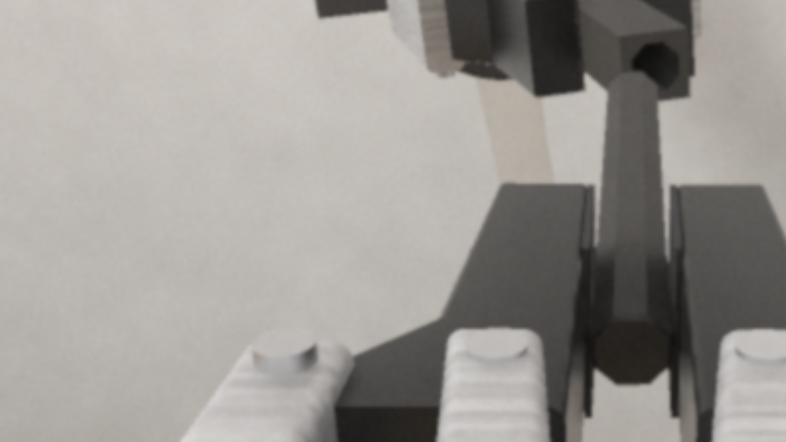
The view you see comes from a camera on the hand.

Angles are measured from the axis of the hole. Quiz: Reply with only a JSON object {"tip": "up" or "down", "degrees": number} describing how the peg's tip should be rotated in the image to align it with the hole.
{"tip": "down", "degrees": 2.5}

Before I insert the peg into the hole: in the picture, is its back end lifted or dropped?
Dropped

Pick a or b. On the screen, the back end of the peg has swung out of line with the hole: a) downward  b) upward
a

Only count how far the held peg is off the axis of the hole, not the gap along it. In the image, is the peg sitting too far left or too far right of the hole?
Left

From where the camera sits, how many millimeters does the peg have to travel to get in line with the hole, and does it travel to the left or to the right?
9 mm, to the right

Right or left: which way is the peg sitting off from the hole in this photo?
left

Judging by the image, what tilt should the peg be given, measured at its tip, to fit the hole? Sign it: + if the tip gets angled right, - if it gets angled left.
-16.5°
